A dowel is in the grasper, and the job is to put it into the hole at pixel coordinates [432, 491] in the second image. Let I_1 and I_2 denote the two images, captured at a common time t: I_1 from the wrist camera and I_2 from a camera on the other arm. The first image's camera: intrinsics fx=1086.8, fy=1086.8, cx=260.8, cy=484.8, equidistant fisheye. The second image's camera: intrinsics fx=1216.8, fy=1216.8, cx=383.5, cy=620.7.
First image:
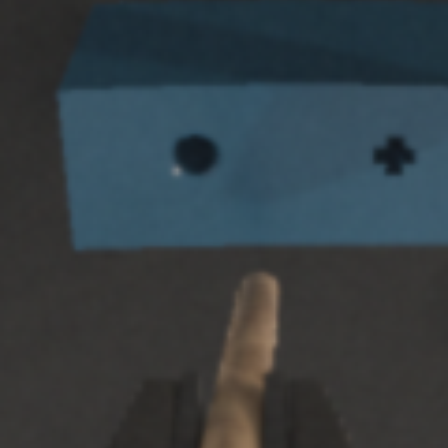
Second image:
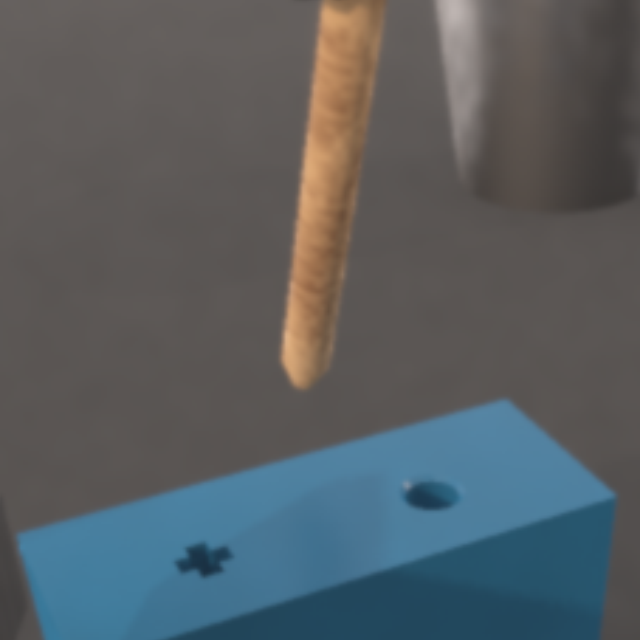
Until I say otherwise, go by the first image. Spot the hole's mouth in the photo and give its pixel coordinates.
(194, 157)
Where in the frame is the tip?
(260, 285)
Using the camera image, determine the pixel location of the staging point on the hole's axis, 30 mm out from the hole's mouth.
(184, 298)
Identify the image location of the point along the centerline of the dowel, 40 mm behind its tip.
(236, 421)
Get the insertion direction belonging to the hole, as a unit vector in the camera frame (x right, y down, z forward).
[-0.02, -0.67, 0.74]
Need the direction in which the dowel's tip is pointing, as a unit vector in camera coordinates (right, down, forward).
[0.04, -0.44, 0.90]
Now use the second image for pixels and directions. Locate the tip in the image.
(303, 381)
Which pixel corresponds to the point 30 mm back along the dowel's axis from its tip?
(343, 81)
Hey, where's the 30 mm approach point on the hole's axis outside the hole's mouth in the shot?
(432, 167)
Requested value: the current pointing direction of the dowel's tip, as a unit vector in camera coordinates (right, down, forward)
[-0.15, 0.60, 0.79]
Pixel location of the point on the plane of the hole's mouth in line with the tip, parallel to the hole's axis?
(308, 446)
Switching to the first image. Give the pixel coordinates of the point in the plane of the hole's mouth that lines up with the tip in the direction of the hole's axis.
(258, 254)
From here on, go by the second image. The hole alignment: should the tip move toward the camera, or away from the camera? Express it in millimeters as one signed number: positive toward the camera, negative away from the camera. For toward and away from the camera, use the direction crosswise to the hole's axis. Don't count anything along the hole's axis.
+8.7
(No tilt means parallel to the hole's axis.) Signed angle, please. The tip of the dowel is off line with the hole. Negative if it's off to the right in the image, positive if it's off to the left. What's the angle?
9.8°
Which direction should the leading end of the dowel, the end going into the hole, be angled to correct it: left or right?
right
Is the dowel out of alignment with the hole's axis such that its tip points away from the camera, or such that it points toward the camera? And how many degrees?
away, 13.3°
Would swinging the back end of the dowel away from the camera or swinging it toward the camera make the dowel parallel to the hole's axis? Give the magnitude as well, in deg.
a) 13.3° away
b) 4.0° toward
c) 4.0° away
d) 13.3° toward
a
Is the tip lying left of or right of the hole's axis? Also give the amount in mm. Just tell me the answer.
left, 11.7 mm
